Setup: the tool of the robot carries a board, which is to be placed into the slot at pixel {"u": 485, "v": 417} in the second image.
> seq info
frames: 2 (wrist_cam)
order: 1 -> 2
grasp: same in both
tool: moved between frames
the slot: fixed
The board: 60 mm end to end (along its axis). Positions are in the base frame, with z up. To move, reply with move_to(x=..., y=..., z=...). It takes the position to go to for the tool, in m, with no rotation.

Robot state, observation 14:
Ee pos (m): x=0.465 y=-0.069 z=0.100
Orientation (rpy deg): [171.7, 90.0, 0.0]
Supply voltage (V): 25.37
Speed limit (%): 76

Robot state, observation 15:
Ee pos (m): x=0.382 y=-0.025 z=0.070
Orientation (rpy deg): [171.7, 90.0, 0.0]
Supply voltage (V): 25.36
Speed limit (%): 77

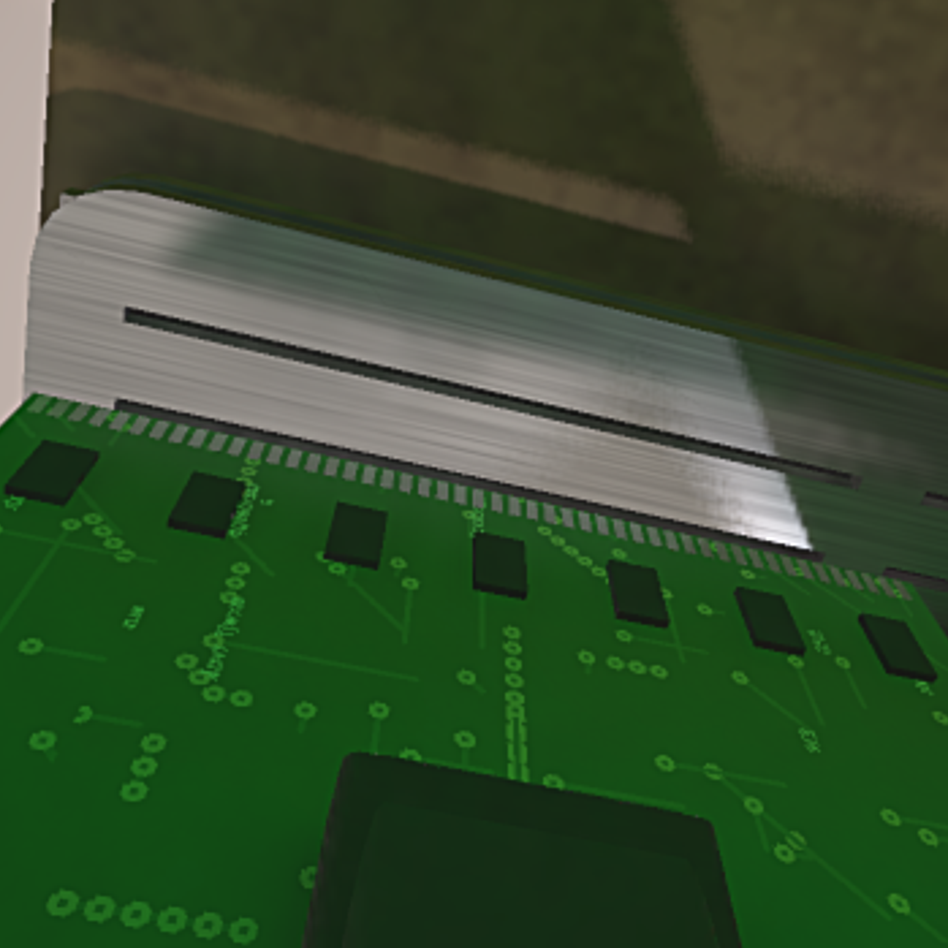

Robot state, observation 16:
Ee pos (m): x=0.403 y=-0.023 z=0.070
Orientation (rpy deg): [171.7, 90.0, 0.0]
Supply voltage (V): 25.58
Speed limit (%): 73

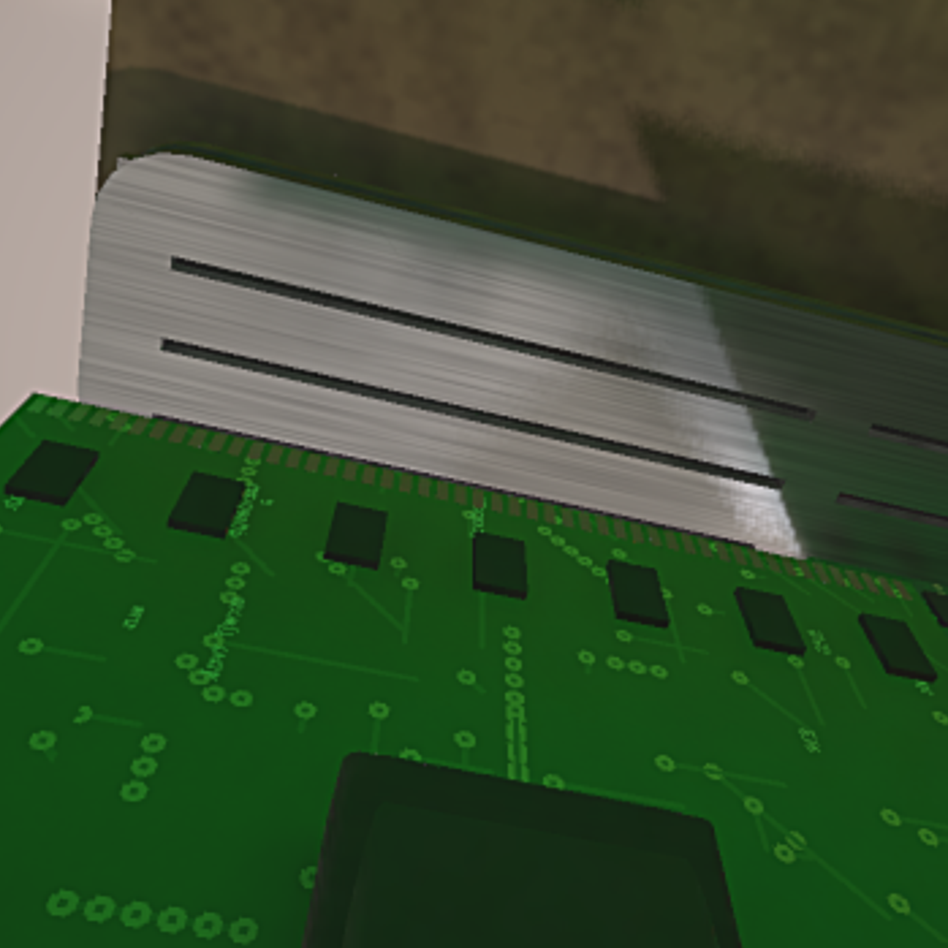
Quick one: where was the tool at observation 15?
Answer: x=0.382 y=-0.025 z=0.070
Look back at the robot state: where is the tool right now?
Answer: x=0.403 y=-0.023 z=0.070
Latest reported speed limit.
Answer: 73%
